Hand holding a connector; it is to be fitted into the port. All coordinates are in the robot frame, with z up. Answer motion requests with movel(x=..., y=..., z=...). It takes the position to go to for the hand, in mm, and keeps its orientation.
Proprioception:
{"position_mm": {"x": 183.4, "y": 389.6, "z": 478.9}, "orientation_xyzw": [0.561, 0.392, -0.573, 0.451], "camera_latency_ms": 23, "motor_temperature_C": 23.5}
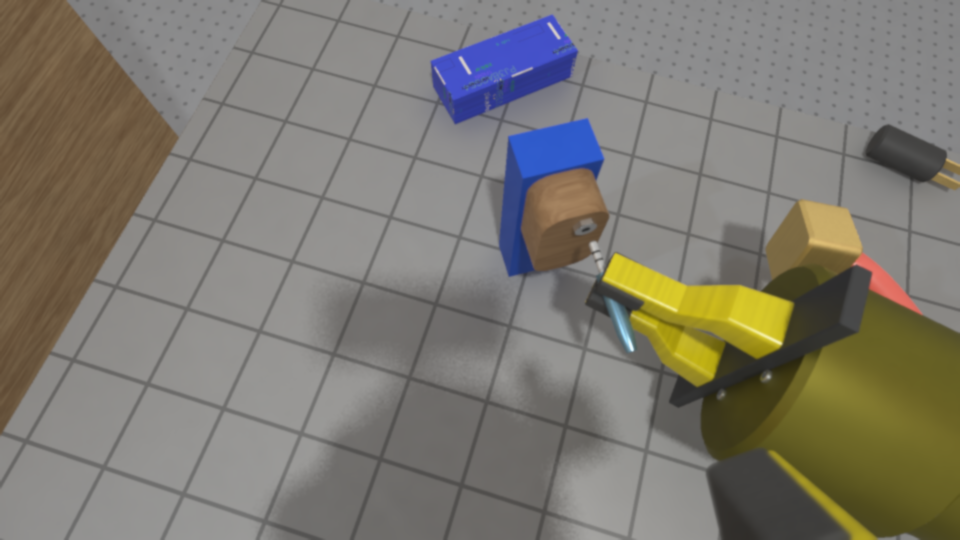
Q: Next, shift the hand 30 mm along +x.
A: movel(x=213.4, y=389.6, z=478.9)
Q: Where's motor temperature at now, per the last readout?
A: 23.5 C
